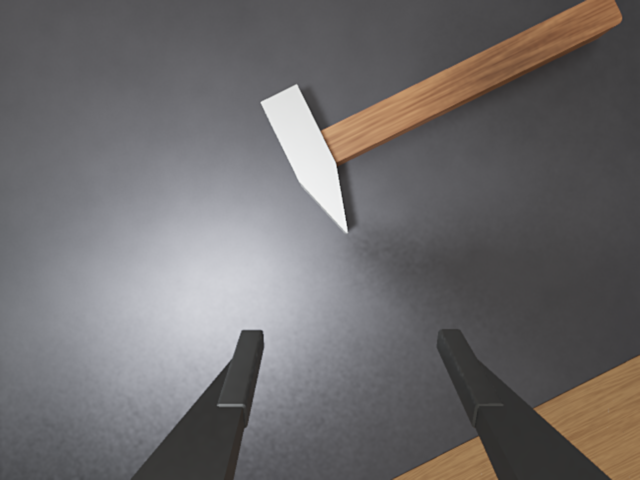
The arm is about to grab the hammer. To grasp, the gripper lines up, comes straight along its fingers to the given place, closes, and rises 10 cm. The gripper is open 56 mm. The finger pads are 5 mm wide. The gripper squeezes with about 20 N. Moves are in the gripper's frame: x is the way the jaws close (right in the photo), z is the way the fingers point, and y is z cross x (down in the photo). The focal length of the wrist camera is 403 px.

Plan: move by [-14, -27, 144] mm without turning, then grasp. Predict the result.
It's held firmly, and lifts cleanly.

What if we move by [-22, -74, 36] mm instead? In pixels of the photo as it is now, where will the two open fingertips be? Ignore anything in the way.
[202, 93] and [365, 93]
